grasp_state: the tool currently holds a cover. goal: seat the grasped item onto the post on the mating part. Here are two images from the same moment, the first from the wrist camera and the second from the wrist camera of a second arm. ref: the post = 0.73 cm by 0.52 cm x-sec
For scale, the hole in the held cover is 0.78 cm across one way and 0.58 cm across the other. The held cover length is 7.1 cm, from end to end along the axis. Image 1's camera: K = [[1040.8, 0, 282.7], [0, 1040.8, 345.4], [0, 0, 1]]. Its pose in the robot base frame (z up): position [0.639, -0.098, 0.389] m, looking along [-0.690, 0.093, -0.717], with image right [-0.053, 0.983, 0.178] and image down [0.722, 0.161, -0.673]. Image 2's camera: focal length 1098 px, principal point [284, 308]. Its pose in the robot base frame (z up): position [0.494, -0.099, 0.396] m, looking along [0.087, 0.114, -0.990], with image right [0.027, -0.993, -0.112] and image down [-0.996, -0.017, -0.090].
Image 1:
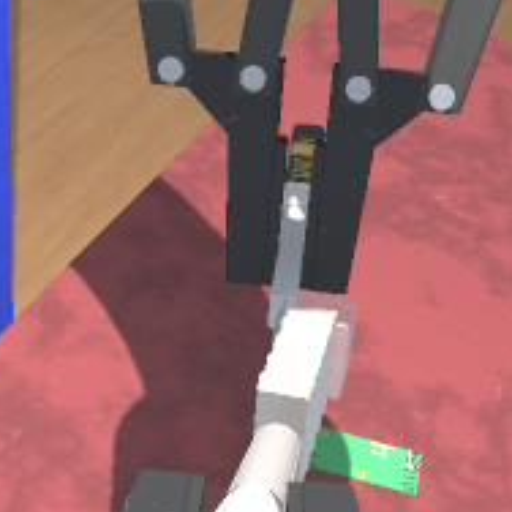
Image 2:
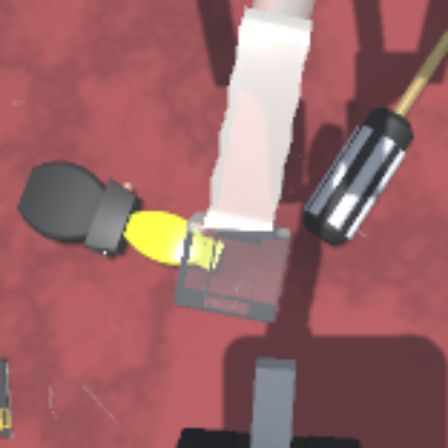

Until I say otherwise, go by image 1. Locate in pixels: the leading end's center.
[317, 329]

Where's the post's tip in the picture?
[282, 312]

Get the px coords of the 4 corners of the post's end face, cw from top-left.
[270, 294], [297, 297], [294, 330], [267, 327]

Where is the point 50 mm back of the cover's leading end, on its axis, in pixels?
[258, 501]

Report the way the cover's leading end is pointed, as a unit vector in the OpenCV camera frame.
[0.20, -0.50, 0.84]

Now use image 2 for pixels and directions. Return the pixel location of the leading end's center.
[226, 304]

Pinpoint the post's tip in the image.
[276, 363]

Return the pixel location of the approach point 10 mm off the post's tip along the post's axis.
[281, 289]

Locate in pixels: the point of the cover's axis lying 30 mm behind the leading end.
[270, 72]

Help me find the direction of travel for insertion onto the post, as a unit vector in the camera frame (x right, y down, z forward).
[-0.07, 0.99, 0.14]

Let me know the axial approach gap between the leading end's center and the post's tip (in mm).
8 mm

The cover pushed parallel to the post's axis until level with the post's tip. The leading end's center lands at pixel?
[223, 363]

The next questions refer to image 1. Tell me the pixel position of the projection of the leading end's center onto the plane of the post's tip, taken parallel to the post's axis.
[319, 307]

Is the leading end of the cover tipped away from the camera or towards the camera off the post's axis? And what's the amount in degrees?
Away, 1.8°

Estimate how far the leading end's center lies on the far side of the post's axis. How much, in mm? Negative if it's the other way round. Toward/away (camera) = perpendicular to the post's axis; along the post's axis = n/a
-2

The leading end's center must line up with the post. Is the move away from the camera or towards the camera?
Away

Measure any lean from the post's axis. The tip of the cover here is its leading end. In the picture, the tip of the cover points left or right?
right

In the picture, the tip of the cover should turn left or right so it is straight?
left
